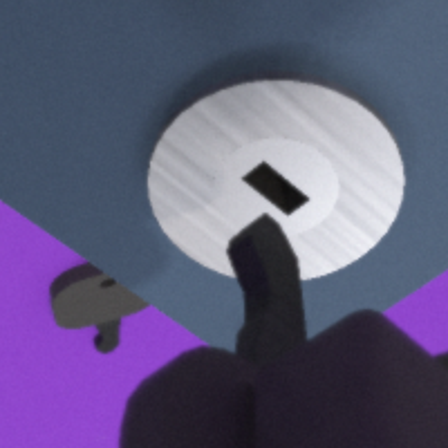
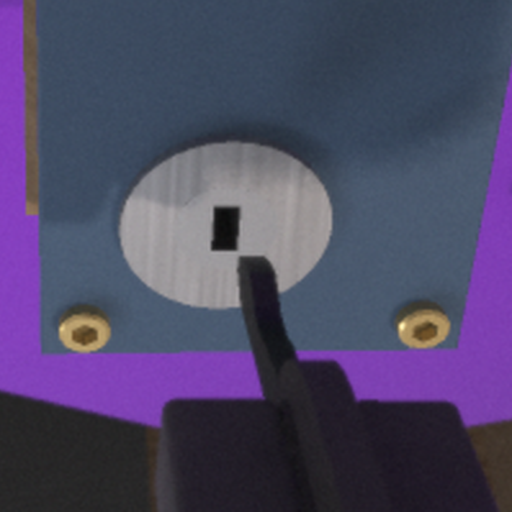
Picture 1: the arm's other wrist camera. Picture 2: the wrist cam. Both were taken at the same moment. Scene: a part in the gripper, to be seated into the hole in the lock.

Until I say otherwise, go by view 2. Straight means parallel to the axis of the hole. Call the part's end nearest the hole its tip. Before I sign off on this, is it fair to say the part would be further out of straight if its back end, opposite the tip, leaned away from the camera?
Yes
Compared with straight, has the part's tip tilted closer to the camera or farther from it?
Closer to the camera.
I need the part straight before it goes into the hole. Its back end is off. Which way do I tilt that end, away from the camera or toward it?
Toward the camera.
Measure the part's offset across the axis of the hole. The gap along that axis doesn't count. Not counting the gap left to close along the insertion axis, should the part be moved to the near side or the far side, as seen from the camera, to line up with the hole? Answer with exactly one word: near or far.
far
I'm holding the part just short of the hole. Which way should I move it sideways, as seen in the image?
Left.
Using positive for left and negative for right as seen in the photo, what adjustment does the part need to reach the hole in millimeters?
+2 mm
